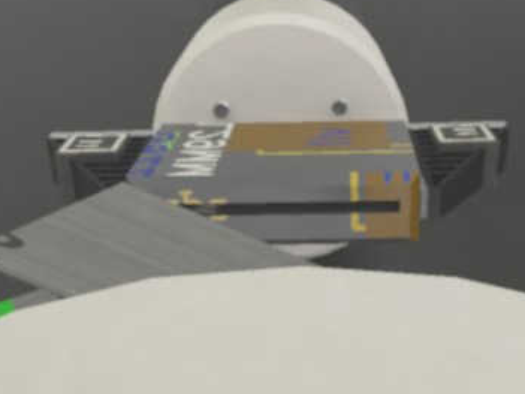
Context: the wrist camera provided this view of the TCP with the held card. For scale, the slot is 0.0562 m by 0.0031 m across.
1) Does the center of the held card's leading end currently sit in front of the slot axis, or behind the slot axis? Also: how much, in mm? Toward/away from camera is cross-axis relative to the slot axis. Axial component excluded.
3 mm in front

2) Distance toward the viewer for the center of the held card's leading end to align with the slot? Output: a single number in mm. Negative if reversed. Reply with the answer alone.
-3

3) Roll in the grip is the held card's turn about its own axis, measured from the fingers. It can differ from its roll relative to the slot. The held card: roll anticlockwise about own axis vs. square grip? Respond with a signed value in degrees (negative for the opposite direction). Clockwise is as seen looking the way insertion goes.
-25

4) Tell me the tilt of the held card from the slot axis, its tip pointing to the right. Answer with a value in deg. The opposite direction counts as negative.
-2

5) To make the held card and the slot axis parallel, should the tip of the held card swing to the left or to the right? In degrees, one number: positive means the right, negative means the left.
2

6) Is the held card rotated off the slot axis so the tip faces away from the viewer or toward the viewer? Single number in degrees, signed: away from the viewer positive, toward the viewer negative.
17

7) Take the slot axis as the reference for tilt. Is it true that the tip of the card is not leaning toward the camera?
Yes

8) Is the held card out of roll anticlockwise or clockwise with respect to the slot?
Clockwise

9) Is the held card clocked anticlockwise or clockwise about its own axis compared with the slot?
Clockwise
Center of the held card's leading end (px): (252, 239)
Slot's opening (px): (277, 208)
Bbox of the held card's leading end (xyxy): [128, 184, 369, 291]
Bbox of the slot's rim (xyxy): [154, 200, 400, 217]
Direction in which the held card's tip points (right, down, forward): [-0.12, -0.16, 0.98]
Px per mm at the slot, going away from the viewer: 4.0
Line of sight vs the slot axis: 22 deg
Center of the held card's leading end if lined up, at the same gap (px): (270, 256)
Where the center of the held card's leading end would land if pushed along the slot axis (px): (262, 193)
